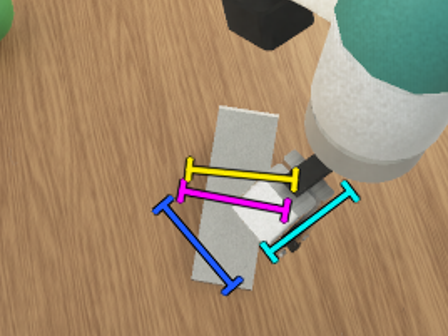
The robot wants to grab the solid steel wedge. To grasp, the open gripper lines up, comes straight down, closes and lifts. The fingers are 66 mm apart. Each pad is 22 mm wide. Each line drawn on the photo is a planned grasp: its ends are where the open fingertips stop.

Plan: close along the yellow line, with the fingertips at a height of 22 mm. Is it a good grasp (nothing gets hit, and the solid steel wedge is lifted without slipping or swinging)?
Yes.
